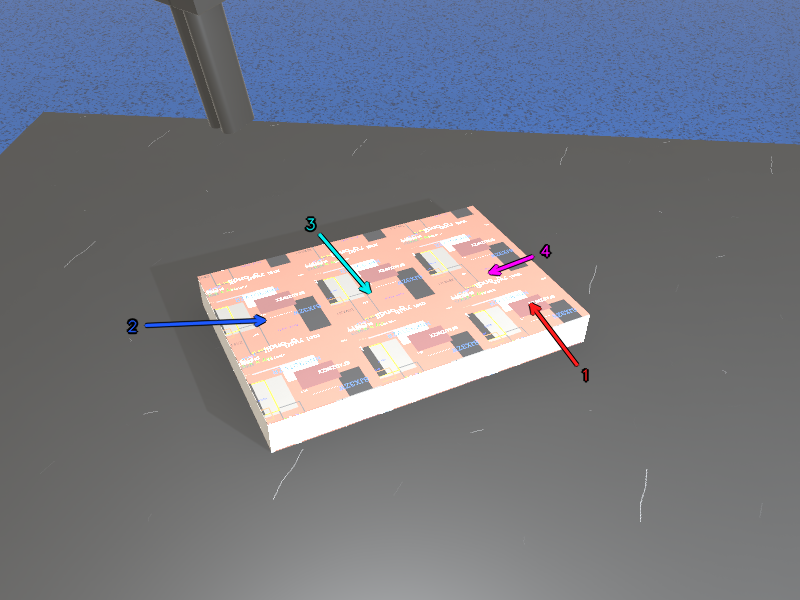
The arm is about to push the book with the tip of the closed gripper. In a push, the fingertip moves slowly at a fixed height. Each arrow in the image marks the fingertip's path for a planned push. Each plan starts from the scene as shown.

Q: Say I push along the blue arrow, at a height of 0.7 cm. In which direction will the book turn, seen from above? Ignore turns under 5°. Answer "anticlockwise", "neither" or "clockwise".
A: neither

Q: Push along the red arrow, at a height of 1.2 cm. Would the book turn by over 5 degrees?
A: Yes.
